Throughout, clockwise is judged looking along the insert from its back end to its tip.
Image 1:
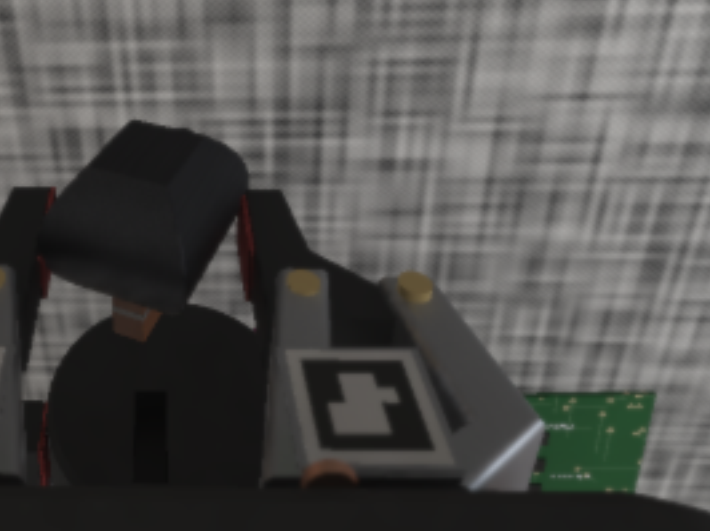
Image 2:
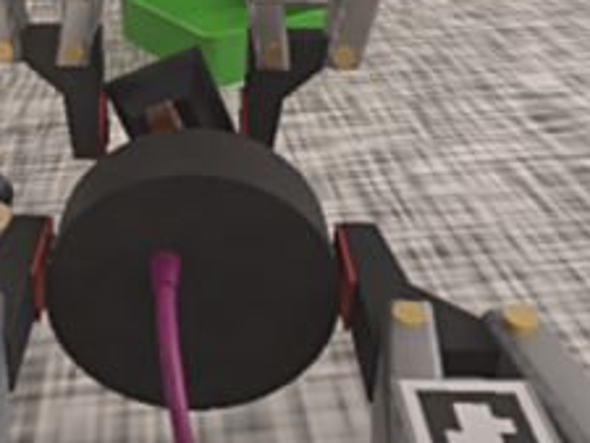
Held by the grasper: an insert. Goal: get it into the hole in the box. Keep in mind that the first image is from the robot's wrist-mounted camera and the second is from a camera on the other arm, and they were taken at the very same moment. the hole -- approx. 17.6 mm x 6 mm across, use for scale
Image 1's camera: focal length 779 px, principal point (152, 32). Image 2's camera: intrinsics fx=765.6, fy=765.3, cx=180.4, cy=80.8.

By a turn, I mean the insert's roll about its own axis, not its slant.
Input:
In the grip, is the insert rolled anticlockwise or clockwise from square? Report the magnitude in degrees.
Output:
clockwise, 24°

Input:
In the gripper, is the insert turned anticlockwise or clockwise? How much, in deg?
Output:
clockwise, 24°
